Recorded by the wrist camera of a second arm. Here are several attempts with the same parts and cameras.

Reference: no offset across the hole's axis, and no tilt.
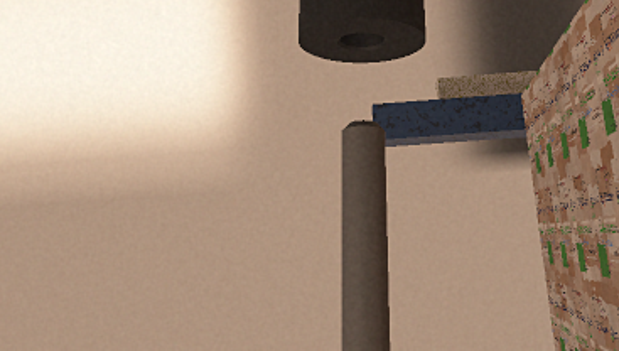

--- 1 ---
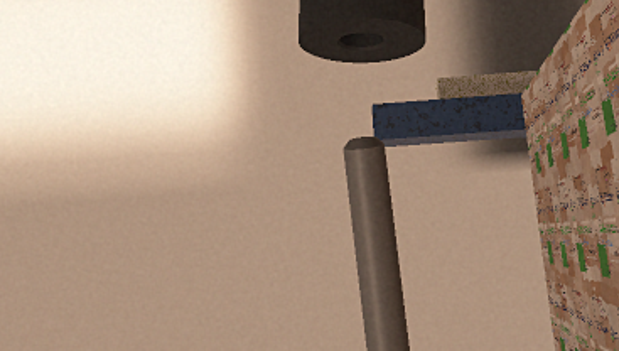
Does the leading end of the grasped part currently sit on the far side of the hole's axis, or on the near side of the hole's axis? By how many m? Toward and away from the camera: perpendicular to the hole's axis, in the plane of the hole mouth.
0.005 m to the far side
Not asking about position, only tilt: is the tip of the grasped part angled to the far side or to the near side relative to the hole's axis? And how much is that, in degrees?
21° to the near side
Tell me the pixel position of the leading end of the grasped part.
(362, 138)
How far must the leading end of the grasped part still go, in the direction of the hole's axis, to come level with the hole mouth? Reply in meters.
0.012 m

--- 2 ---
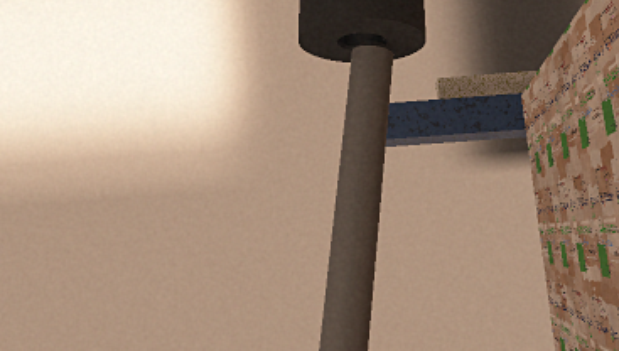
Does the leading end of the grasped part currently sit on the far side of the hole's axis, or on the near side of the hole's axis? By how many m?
0.001 m to the far side
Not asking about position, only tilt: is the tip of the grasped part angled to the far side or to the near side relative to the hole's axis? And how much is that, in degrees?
0°
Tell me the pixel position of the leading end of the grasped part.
(373, 46)
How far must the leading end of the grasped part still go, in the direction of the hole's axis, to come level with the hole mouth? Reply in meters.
0.000 m
